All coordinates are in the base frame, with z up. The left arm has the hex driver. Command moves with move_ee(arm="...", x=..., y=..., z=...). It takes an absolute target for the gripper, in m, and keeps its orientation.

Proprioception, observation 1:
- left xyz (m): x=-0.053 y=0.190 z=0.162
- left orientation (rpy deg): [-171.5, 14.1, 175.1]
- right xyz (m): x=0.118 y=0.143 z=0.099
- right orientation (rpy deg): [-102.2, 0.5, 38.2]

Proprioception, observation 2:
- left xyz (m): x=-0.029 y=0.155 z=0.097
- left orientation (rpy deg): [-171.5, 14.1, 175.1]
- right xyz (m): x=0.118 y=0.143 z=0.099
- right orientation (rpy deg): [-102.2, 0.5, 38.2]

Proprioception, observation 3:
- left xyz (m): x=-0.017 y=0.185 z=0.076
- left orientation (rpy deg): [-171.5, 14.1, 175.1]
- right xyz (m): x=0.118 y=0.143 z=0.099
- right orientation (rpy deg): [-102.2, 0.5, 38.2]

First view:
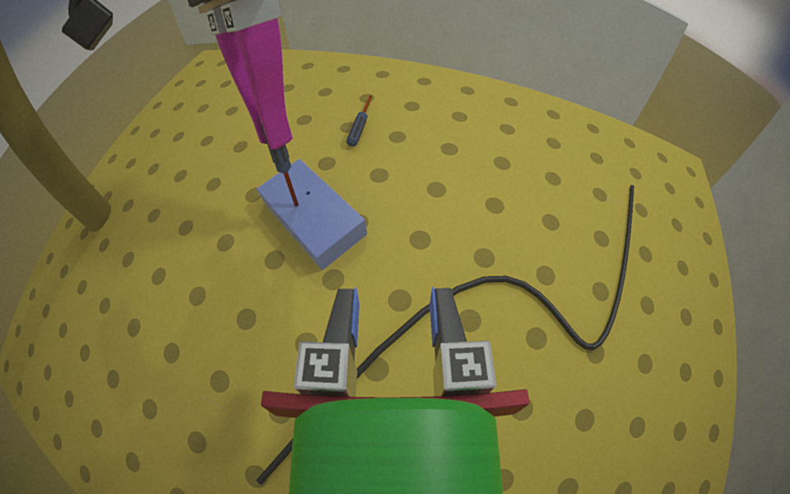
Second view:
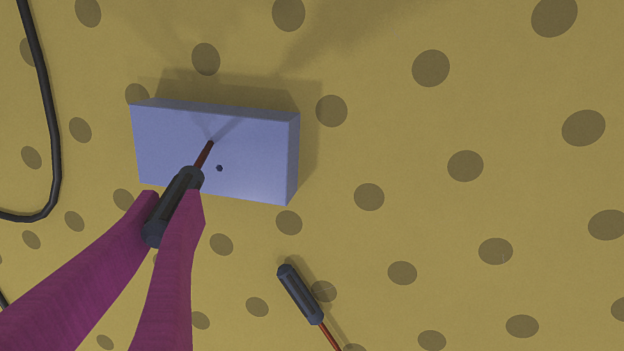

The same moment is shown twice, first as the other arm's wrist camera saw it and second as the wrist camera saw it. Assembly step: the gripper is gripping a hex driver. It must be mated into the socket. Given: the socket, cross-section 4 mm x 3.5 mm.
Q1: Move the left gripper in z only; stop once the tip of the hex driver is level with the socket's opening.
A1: move_ee(arm="left", x=-0.017, y=0.185, z=0.075)
